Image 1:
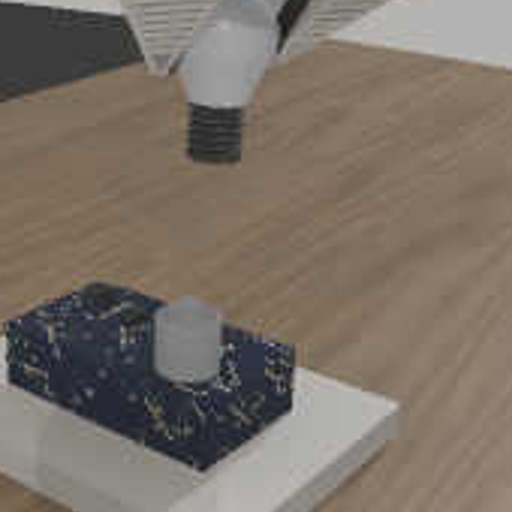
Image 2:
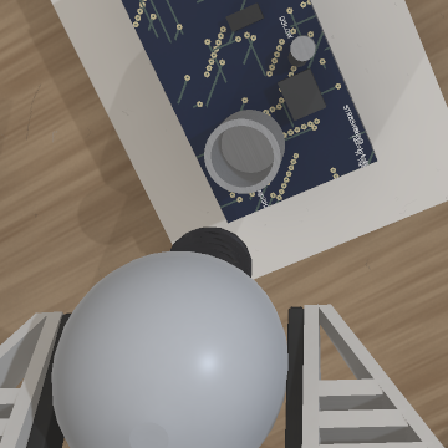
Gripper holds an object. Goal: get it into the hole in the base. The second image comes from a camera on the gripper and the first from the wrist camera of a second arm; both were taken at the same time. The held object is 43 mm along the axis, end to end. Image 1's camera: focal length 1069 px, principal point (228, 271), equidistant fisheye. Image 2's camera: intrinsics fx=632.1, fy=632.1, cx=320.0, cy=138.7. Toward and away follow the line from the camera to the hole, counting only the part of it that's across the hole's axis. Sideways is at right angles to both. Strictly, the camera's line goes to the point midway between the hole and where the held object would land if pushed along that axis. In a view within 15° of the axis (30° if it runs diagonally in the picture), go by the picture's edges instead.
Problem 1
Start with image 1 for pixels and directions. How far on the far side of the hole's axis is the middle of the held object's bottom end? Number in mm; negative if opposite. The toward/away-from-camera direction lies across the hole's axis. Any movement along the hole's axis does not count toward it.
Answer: -6.5
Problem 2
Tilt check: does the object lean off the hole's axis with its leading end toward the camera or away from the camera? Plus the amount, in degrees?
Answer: toward, 2°
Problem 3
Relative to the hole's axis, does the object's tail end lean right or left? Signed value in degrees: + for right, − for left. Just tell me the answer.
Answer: +2
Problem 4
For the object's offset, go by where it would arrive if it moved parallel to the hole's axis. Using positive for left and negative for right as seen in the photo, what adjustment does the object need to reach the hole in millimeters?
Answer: +4.8 mm
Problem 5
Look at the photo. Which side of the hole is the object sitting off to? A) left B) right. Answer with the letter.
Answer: B
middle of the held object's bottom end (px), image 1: (212, 157)
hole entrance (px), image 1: (188, 316)
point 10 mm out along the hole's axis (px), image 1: (189, 281)
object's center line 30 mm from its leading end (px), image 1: (223, 34)
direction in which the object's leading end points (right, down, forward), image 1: [-0.08, 0.93, 0.37]
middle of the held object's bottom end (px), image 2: (210, 265)
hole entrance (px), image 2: (242, 156)
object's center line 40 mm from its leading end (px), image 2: (155, 420)
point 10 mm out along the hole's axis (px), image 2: (236, 166)
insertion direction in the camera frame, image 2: [0.01, -0.19, 0.98]
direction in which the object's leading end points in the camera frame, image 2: [-0.04, -0.19, 0.98]
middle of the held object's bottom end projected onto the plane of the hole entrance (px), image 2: (247, 190)
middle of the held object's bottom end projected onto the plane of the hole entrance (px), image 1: (206, 327)
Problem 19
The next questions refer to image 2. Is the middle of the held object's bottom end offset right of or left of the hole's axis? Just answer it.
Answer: right
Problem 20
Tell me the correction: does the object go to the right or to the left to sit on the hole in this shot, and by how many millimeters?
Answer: To the left, 4.7 millimeters
